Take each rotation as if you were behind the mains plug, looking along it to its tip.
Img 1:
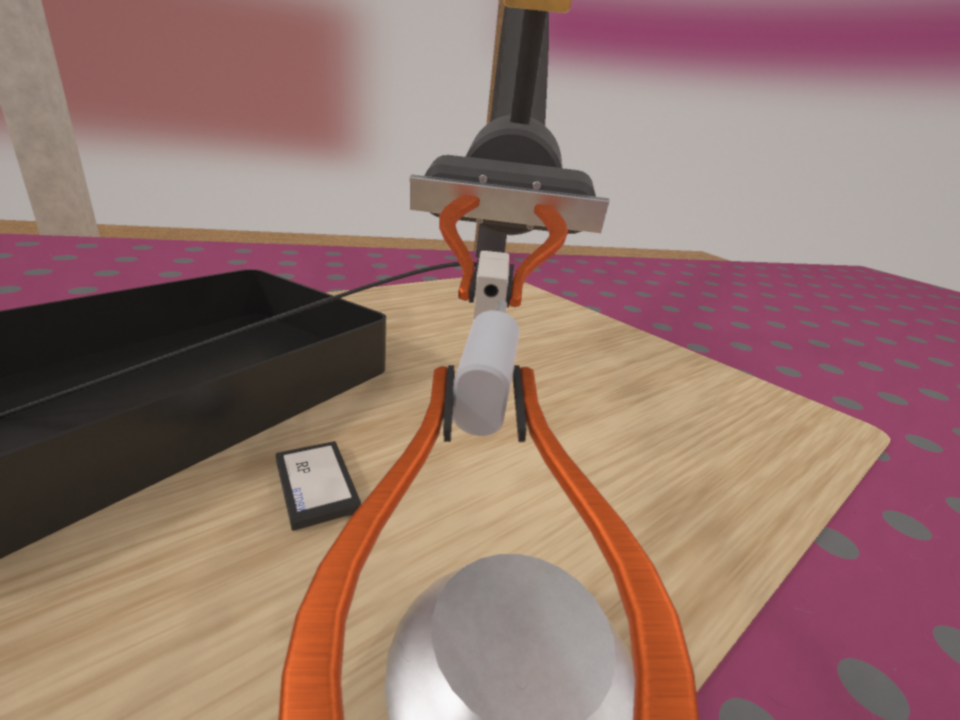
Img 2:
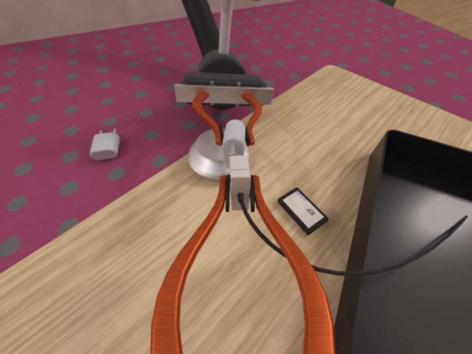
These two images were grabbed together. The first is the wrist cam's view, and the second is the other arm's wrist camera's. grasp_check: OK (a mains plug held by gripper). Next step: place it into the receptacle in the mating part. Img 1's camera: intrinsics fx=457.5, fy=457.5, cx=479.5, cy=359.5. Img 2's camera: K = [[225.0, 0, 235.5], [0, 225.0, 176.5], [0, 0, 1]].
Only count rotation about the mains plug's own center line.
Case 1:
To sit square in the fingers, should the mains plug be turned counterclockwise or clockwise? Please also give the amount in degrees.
counterclockwise, 5°
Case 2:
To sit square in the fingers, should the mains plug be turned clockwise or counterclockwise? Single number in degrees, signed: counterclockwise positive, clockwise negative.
5
